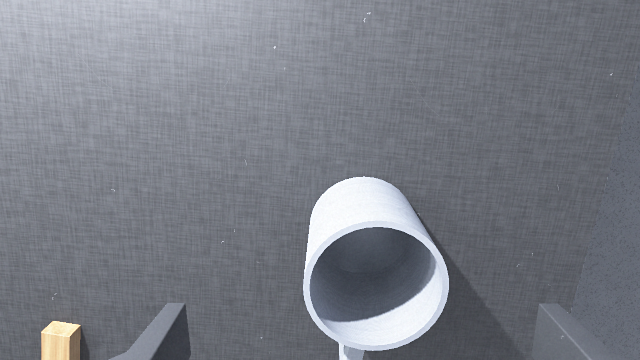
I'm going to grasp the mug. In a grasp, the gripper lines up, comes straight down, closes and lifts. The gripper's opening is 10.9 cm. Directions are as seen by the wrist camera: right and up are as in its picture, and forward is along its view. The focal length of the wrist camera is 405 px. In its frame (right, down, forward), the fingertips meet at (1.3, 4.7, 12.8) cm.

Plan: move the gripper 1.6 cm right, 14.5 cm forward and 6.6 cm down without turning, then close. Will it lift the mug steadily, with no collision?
Yes

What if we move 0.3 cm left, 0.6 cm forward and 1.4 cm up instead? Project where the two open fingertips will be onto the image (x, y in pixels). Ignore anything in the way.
(184, 279) and (514, 279)

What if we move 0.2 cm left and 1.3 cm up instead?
(181, 287) and (527, 287)
